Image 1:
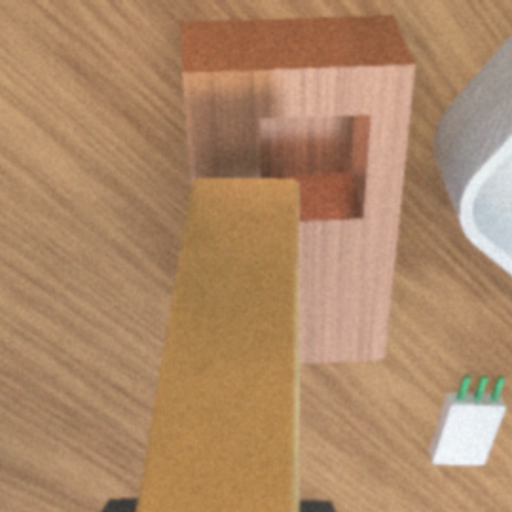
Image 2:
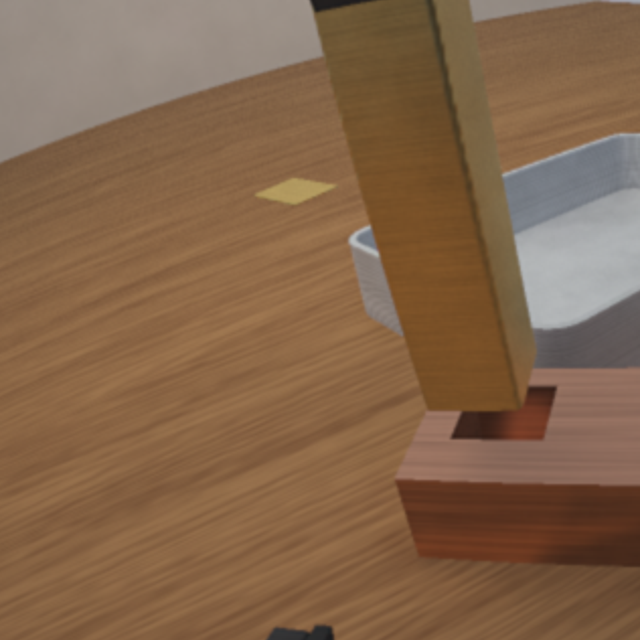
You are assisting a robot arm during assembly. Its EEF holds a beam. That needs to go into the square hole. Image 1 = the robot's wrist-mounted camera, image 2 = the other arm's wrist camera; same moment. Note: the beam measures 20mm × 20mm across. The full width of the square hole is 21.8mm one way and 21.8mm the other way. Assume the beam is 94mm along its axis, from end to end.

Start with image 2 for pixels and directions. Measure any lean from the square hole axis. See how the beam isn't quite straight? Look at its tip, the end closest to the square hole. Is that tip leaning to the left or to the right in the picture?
Right
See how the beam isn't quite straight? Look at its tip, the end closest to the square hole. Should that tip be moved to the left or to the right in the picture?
Left
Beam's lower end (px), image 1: (246, 230)
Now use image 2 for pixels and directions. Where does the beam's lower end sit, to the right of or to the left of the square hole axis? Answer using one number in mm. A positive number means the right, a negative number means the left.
-3.6
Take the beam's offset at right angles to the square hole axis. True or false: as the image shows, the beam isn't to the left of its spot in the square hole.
False
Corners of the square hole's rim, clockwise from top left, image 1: (259, 118), (371, 114), (363, 218), (261, 223)
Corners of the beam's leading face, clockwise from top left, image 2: (449, 350), (538, 347), (521, 410), (425, 411)
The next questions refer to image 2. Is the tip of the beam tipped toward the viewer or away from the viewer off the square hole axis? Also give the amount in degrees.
5° away
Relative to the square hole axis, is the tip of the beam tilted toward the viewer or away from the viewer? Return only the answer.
Away
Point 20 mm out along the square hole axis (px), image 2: (492, 338)
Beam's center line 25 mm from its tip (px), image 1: (241, 303)
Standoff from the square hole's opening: 19.3 mm
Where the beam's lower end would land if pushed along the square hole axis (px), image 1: (241, 179)
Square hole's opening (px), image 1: (314, 171)
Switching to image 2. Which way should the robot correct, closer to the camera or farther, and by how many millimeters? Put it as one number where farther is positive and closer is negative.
+14.6 mm
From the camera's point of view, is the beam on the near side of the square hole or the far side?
The near side.
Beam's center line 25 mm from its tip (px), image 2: (456, 275)
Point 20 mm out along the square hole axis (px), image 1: (325, 222)
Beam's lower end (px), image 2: (483, 378)
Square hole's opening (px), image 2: (505, 411)
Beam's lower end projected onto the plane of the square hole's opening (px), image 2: (497, 451)
